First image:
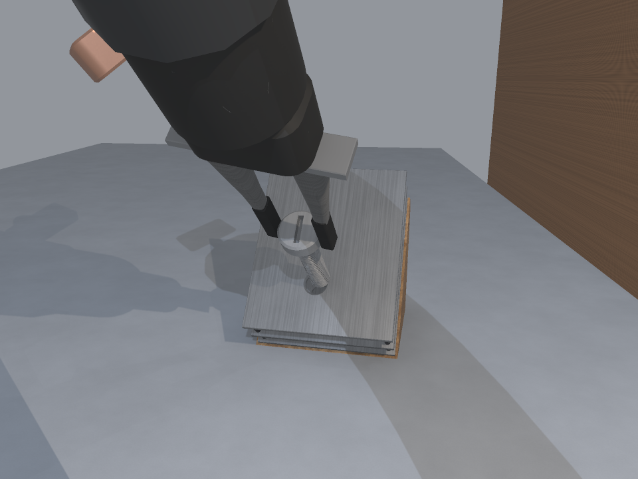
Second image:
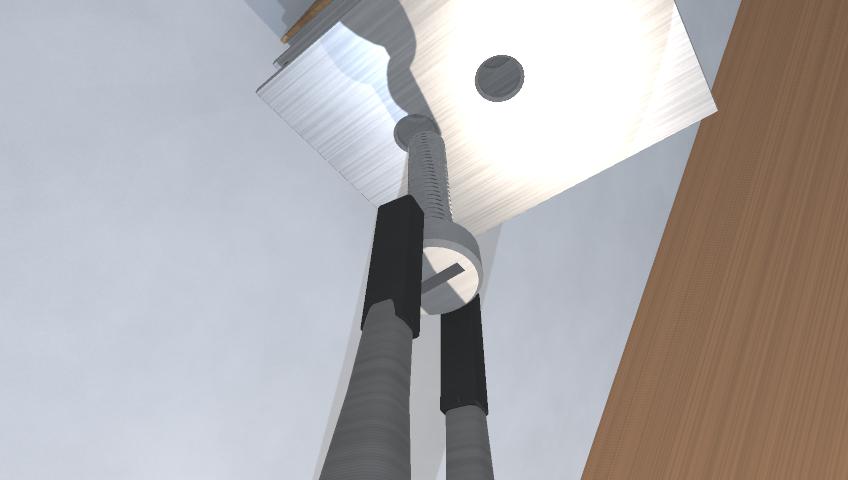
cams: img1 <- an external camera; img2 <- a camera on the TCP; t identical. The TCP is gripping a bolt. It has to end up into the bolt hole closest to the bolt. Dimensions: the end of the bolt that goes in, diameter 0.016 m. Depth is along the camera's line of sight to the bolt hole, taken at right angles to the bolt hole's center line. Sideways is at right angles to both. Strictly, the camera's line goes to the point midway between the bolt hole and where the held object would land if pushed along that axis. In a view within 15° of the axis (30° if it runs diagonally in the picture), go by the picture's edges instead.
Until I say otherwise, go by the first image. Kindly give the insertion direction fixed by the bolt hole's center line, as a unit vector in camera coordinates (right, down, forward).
[0.15, 0.38, 0.91]
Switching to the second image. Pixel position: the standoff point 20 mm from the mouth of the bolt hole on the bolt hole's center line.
[414, 160]
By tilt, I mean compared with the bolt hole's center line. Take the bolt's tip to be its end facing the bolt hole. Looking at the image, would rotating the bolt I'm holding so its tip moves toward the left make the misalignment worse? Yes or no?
Yes
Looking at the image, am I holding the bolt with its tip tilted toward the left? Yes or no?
Yes
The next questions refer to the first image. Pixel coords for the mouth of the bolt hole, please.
[315, 283]
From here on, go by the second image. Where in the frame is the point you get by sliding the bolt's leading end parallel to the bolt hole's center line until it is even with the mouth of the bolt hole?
[427, 139]
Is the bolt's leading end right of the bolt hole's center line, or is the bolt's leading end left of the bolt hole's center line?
right
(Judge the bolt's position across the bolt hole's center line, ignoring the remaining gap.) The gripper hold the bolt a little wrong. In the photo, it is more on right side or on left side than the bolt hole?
Right side
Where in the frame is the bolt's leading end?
[426, 146]
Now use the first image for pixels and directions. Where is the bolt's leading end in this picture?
[320, 278]
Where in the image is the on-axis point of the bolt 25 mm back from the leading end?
[314, 265]
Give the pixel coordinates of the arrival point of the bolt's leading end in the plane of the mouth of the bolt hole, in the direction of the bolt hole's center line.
[321, 281]
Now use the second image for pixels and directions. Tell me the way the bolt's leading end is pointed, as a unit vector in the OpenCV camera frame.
[-0.01, -0.62, 0.78]
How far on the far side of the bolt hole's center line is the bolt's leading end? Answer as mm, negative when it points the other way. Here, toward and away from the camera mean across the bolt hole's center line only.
2.1
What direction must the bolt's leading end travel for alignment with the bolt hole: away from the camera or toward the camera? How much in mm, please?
2.1 mm toward
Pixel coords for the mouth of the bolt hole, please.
[416, 134]
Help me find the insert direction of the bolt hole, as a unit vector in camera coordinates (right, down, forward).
[0.03, -0.68, 0.73]
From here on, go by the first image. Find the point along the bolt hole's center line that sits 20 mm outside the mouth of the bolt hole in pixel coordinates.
[311, 275]
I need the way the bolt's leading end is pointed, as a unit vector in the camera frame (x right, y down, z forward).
[0.18, 0.46, 0.87]
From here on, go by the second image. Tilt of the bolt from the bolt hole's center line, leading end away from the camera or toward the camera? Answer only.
away
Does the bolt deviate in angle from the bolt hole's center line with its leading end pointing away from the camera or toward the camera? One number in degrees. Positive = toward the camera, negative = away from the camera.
-4
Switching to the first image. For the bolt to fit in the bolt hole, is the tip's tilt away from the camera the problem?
No
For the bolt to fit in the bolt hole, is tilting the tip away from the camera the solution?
Yes
